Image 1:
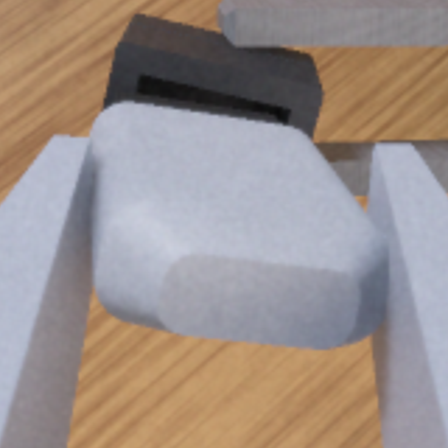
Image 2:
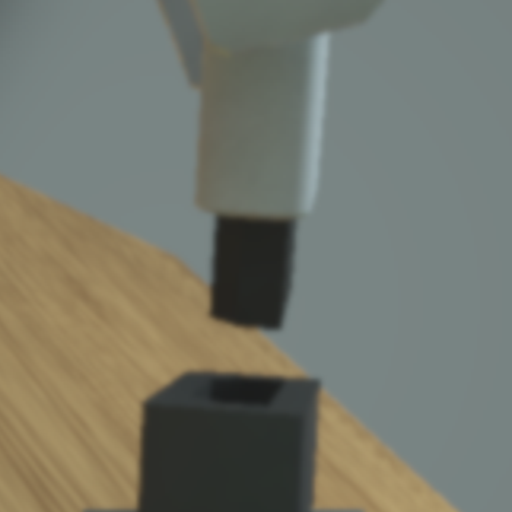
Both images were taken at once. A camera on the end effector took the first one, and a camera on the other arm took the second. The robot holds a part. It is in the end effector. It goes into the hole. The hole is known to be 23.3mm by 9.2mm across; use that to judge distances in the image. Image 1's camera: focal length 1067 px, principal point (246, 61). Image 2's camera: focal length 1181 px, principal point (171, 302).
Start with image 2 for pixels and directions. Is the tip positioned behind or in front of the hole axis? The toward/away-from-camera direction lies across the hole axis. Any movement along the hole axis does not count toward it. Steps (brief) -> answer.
Image 2: tip at (251, 305), hole at (239, 389)
Image 1: tip at (190, 131), hole at (208, 120)
Let g be the gap along the axis, d the offset away from image 2's camera, and s the offset to the right in image 2
s ≈ 0.9 mm
In image 2 it looks 10.1 mm out along the axis: 0.99 g + 0.14 d = 10.1
In image 1 it looks -2.4 mm across the axis (right is positive): -1.0 d + 0.01 s = -2.4
Solving: g = 9.9 mm, d = 2.4 mm
Answer: behind
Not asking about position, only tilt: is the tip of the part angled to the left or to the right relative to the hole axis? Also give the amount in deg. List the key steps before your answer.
Tip at (251, 305)
20 mm back along its center line: (263, 139)
If it were straight, that would be at (260, 138)
The difference has a component of 2.6 px to the right
At about 8.5 px/mm, that's 2.6 / 8.5 = 0.3 mm
Its back end leans asin(0.3 / 20) = 1° that way, so its tip points to the left
Answer: left, 1°
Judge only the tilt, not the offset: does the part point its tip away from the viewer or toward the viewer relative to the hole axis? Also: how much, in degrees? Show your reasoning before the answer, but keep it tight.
If it were straight, the part would be seen about 86° from end-on
It's seen about 77° from end-on
Its back end leans 86 - 77 = 9° toward the viewer, so its tip points away from the viewer
Answer: away, 9°
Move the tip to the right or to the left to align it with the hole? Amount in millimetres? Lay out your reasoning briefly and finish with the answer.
Tip at (251, 305), hole at (239, 389)
Gap along the axis ≈ 9.9 mm
Pushed straight in, it lands at (247, 387)
Its miss has a component of 7.7 px to the right
Scale that way ≈ 8.35 px/mm
Offset = 7.7 / 8.35 = 0.9 mm
Answer: left, 0.9 mm
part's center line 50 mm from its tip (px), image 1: (252, 281)
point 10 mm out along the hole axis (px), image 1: (206, 140)
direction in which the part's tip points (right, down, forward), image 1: [-0.17, -0.23, 0.96]
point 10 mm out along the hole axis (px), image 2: (243, 305)
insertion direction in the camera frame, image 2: [-0.05, 1.00, 0.07]
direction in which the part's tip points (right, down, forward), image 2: [-0.05, 0.97, 0.23]
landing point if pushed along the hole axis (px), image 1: (193, 112)
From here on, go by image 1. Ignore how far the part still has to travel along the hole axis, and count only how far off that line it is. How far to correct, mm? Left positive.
-2.5 mm
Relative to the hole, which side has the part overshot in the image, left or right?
Left
